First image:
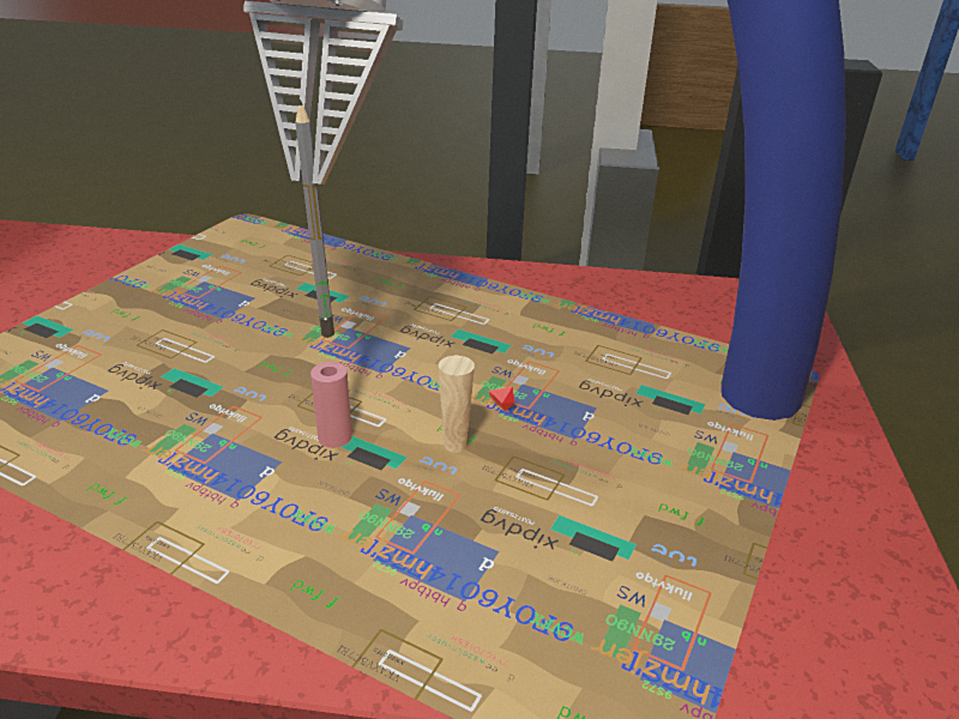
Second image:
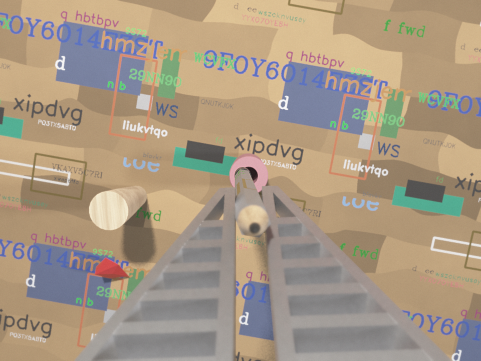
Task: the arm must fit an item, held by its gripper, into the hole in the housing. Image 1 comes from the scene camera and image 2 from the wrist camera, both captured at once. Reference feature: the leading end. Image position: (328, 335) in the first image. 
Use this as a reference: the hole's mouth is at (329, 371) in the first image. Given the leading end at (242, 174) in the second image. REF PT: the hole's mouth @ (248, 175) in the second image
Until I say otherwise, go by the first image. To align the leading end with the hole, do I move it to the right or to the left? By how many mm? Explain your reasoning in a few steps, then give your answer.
Leading end at (328, 335), hole at (329, 371)
Gap along the axis ≈ 31.0 mm
Pushed straight in, it lands at (331, 374)
Its miss has a component of 2.3 px to the right
Scale that way ≈ 1.54 px/mm
Offset = 2.3 / 1.54 = 1.5 mm
So: 1.5 mm left

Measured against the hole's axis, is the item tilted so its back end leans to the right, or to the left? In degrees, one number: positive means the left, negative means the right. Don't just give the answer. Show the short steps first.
Leading end at (328, 335)
50 mm back along its center line: (319, 264)
If it were straight, that would be at (321, 264)
The difference has a component of 2.1 px to the left
At about 1.68 px/mm, that's 2.1 / 1.68 = 1.2 mm
Its back end leans asin(1.2 / 50) = 1° that way, so its leading end points to the right
So: 1

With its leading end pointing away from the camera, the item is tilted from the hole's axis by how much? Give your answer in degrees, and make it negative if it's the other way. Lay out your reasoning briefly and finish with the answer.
If it were straight, the item would be seen about 58° from end-on
It's seen about 59° from end-on
Its back end leans 59 - 58 = 1° further from the camera, so its leading end points nearer to the camera
So: -1

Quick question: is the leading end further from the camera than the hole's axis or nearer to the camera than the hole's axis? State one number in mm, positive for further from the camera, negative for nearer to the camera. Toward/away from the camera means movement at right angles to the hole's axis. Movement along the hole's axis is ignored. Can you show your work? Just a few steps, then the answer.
Leading end at (328, 335), hole at (329, 371)
Gap along the axis ≈ 31.0 mm
Pushed straight in, it lands at (331, 374)
Its miss has a component of 3.8 px nearer to the camera
Scale that way ≈ 0.85 px/mm
Offset = 3.8 / 0.85 = 4.5 mm
So: -4.5
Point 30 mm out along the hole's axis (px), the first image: (325, 332)
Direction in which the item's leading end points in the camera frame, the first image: [0.00, 0.84, 0.55]
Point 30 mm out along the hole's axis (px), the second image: (248, 180)
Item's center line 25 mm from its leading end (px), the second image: (243, 178)
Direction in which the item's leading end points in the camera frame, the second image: [-0.01, -0.09, 1.00]
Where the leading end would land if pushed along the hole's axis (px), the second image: (242, 170)

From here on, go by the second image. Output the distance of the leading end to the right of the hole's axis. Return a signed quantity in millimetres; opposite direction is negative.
-3.5
